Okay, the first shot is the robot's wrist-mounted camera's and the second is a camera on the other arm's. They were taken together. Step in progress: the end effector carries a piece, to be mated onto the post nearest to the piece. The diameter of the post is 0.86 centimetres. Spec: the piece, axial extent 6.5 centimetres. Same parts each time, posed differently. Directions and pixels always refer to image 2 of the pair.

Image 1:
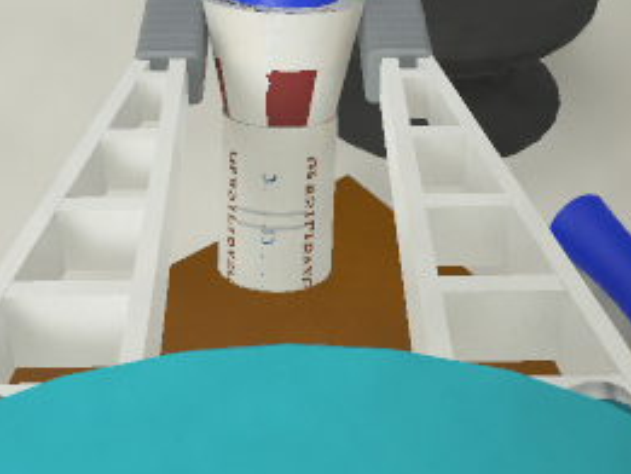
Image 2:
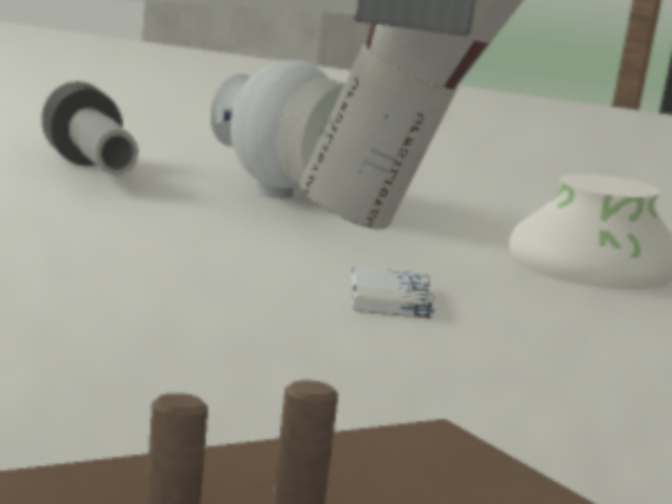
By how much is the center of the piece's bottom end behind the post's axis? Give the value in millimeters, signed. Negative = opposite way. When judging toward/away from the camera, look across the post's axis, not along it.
0
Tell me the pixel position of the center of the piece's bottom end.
(344, 205)
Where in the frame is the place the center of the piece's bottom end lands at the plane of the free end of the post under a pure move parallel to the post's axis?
(322, 387)
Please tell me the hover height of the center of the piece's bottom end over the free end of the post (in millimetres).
28 mm

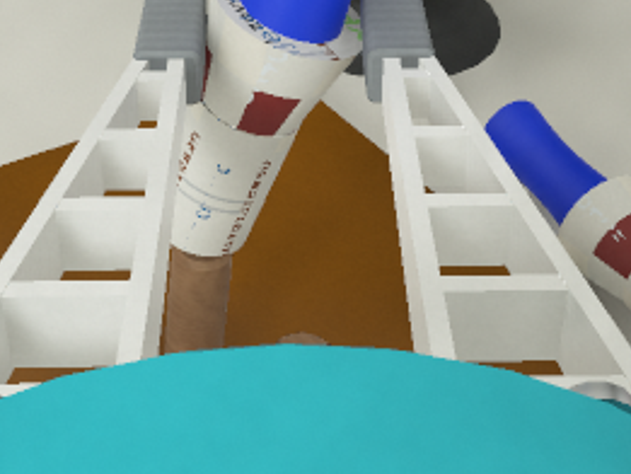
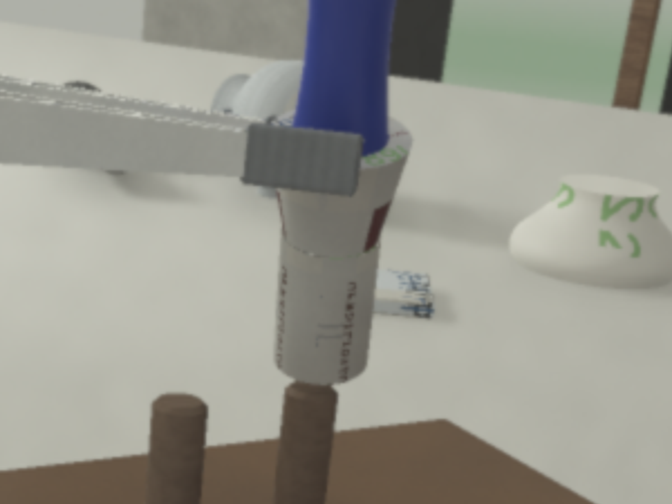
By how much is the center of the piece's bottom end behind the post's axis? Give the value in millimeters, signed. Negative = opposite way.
1
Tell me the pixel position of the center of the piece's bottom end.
(320, 360)
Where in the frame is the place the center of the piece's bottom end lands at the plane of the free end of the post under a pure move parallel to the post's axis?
(317, 385)
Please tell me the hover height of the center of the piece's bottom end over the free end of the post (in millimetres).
4 mm

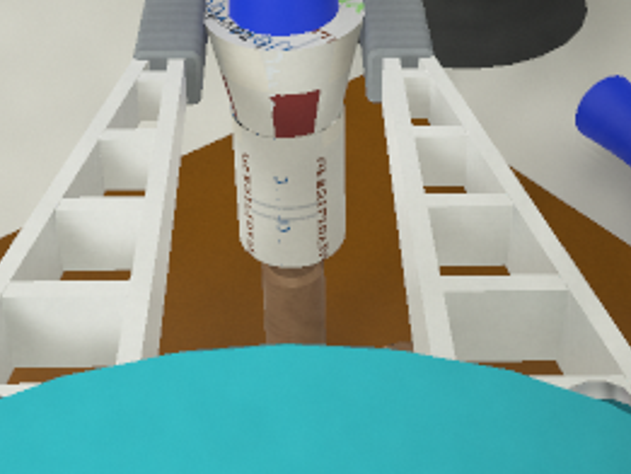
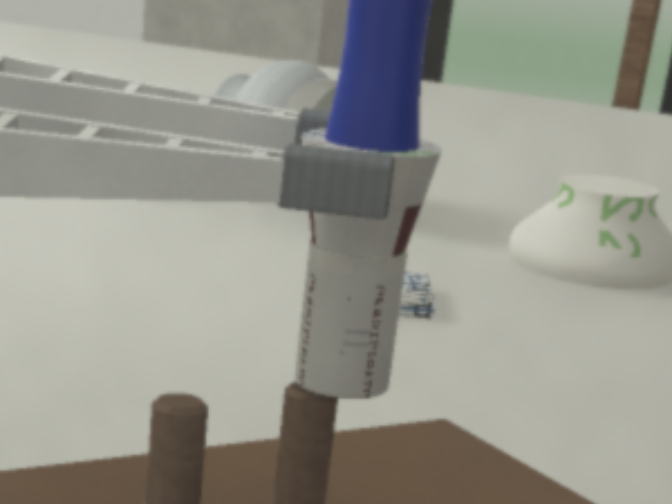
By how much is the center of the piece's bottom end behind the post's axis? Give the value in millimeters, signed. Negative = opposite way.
0
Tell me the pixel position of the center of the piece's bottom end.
(341, 383)
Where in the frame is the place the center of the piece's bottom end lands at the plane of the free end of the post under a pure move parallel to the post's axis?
(340, 390)
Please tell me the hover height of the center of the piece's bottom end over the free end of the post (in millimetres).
1 mm
